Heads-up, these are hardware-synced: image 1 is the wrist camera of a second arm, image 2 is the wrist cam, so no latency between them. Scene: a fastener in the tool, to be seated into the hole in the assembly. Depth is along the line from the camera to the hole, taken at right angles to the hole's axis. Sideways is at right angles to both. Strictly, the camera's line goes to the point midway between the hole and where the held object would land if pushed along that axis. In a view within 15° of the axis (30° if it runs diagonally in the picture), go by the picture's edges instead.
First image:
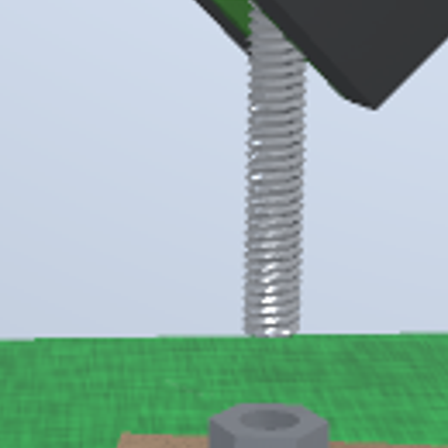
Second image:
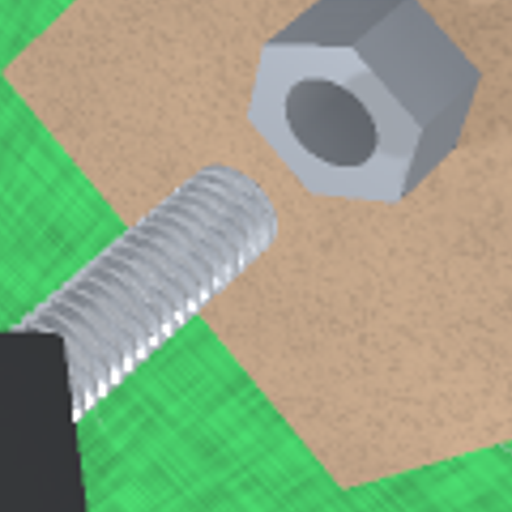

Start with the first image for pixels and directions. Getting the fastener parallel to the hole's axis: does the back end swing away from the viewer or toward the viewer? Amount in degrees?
0.3° away

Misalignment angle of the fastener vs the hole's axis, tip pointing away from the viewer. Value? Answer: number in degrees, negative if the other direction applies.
0.3

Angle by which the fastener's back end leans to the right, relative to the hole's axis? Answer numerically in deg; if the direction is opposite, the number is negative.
-0.2

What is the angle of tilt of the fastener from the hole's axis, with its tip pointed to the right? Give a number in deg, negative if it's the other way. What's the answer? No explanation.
0.2
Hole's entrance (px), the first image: (268, 419)
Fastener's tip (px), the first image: (271, 330)
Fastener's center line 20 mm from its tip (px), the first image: (274, 184)
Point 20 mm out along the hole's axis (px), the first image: (272, 279)
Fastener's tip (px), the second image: (236, 205)
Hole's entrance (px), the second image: (330, 123)
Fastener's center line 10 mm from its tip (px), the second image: (157, 275)
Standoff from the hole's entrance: 13 mm
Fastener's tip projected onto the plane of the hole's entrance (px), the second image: (329, 123)
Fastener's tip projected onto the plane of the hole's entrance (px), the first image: (268, 420)
